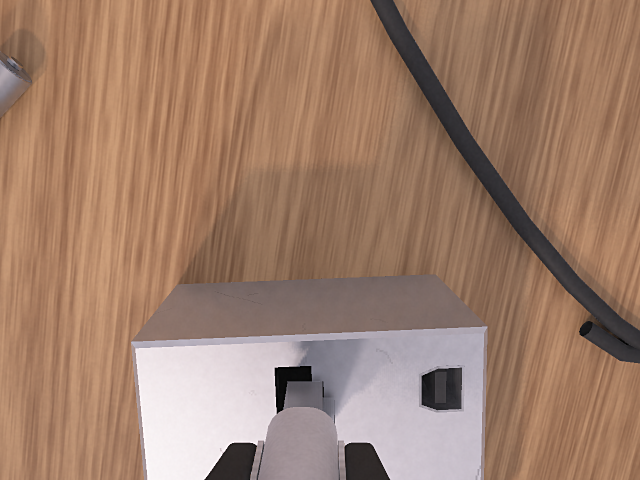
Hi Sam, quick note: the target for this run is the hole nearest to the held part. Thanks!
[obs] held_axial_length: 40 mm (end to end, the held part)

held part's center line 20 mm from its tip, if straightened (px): (307, 466)
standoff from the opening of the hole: 0.3 mm
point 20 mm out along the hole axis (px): (293, 450)
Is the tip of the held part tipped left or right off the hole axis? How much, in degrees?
right, 3 degrees
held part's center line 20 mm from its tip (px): (301, 466)
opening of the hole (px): (294, 396)
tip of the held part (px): (305, 409)
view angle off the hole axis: 25 degrees
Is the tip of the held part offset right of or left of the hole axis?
right
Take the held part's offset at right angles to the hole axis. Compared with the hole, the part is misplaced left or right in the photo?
Right
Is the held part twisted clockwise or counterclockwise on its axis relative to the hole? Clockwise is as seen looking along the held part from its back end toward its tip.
clockwise
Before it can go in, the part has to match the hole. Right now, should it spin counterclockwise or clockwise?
counterclockwise
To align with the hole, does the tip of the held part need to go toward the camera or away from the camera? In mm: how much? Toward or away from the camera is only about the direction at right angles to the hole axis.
toward, 2.5 mm
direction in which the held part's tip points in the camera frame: [0.00, -0.19, 0.98]
